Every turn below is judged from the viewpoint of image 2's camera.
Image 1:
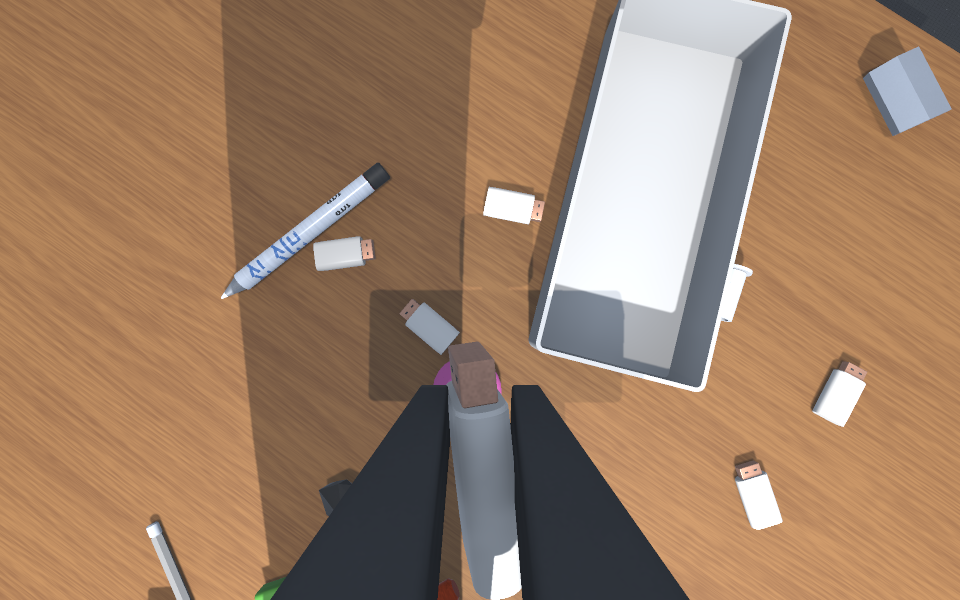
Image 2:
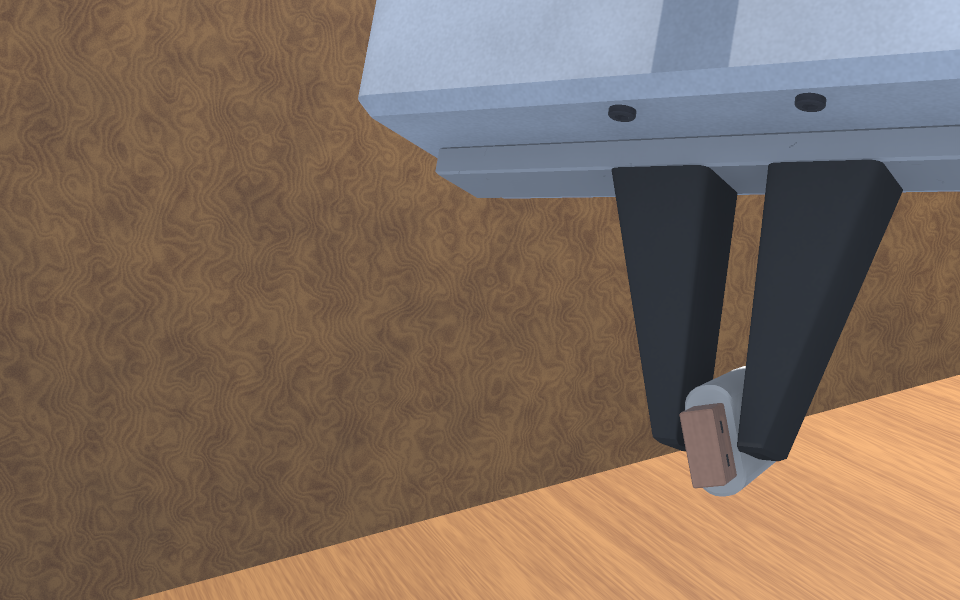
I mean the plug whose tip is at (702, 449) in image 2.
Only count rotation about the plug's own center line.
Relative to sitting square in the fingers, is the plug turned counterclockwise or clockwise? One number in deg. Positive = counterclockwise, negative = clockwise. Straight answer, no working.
+11
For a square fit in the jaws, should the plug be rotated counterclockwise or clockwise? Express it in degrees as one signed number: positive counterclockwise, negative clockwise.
-11
